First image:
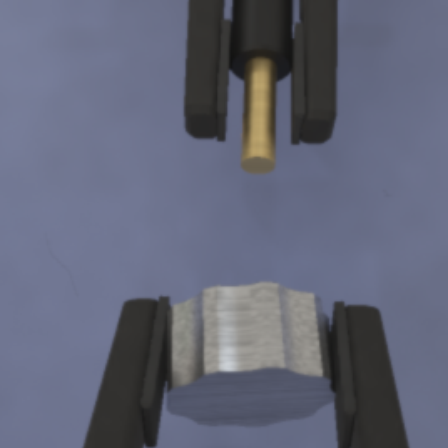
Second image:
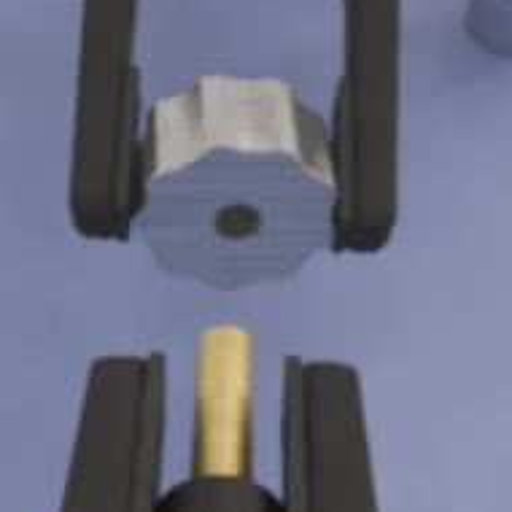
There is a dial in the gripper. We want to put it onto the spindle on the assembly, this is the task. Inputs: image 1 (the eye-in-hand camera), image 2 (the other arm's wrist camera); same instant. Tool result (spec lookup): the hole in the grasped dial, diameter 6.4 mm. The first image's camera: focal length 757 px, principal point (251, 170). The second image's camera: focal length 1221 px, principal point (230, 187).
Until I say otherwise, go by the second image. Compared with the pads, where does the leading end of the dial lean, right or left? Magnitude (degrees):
Right, 5 deg
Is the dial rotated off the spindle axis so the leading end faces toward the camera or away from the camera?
Away
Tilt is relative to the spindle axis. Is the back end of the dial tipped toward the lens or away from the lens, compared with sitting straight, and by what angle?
Toward the lens, 6°
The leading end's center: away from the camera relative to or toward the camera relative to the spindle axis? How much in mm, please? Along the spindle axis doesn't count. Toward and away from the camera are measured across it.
Away, 4 mm
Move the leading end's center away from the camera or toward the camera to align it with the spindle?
Toward
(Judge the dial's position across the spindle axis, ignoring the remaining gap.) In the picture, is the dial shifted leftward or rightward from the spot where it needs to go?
It's shifted rightward.
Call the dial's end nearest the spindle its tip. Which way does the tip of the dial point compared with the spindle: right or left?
Right
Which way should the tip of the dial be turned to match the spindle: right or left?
Left
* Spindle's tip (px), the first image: (258, 165)
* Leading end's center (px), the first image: (246, 318)
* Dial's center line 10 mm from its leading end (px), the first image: (250, 378)
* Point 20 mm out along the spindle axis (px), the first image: (255, 271)
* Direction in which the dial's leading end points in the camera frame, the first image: [-0.05, -0.81, 0.59]
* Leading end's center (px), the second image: (237, 222)
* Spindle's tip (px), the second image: (225, 346)
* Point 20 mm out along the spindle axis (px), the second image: (229, 229)
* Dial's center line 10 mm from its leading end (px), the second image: (232, 169)
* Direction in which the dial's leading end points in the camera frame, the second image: [0.06, 0.68, -0.73]
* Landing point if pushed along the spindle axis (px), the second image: (233, 374)
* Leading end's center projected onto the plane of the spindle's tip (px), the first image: (251, 177)
